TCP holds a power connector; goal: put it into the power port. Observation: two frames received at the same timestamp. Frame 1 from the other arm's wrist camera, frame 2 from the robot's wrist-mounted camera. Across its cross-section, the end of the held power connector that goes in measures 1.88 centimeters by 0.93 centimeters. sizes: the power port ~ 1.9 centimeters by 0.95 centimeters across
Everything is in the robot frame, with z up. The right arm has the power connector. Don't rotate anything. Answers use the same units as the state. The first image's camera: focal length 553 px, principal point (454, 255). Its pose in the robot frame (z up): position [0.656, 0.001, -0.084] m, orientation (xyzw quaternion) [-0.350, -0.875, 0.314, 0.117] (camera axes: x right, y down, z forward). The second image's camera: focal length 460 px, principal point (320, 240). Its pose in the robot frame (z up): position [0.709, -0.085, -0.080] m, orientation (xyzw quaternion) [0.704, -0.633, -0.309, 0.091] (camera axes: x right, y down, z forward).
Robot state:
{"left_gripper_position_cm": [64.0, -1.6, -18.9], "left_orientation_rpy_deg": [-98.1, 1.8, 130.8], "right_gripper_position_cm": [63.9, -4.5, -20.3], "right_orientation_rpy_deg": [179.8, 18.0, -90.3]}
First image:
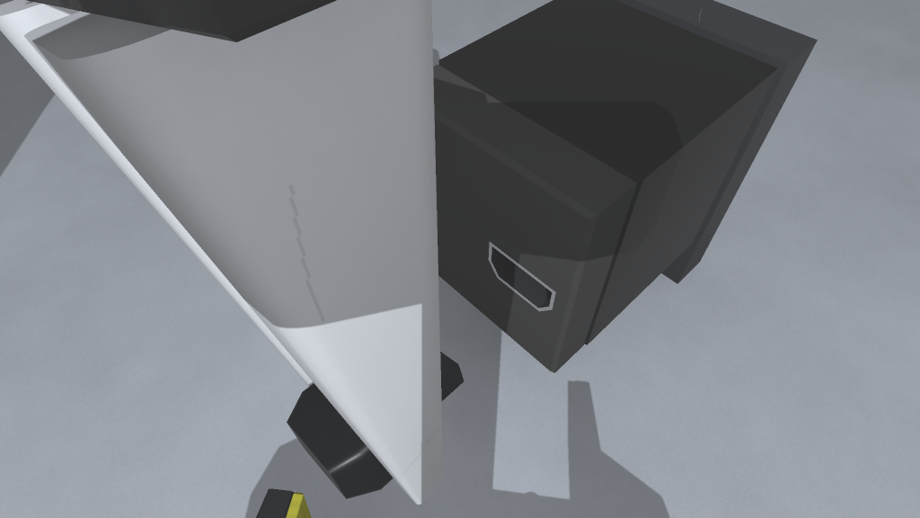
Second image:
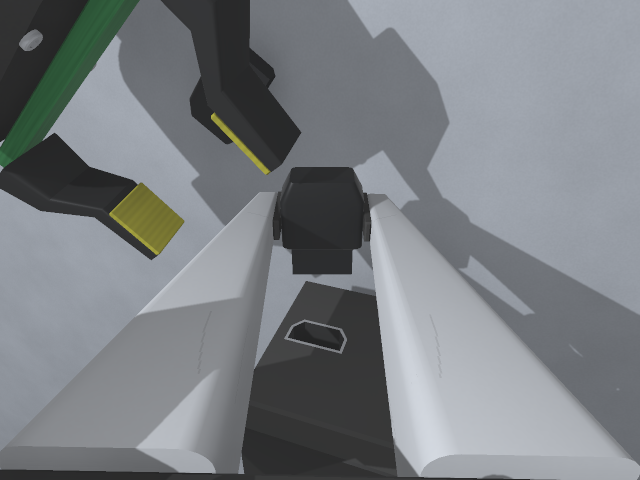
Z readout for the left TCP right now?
-18.9 cm

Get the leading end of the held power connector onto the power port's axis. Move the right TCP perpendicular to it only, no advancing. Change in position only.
[0.0, 0.0, 0.4]

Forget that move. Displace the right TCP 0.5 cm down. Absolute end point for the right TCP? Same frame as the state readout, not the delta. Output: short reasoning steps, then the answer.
Now at [63.9, -4.5, -20.3]
Move by [0.0, 0.0, -0.5]
x: 63.9 + 0.0 = 63.9
y: -4.5 + 0.0 = -4.5
z: -20.3 - 0.5 = -20.8
Final answer: [63.9, -4.5, -20.8]
